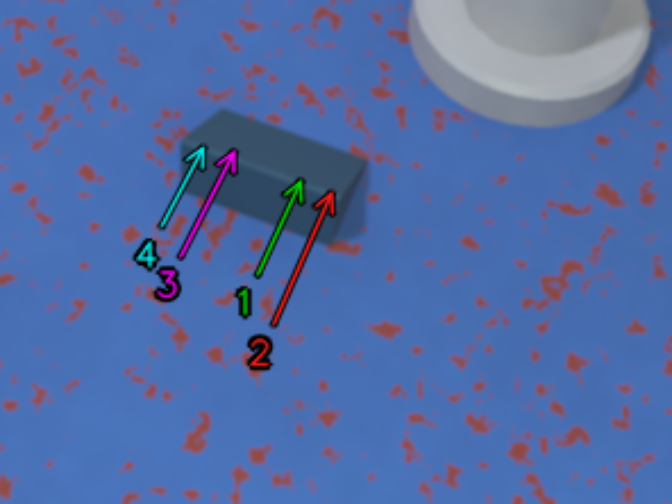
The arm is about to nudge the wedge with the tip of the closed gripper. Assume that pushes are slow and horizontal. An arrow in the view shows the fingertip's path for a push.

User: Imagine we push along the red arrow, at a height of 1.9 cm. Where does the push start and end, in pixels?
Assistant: From [273, 324] to [331, 193]

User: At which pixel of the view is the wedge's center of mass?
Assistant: [270, 172]

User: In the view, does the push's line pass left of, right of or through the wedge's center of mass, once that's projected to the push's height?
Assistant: Right of it

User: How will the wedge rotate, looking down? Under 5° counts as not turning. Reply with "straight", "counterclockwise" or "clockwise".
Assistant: counterclockwise
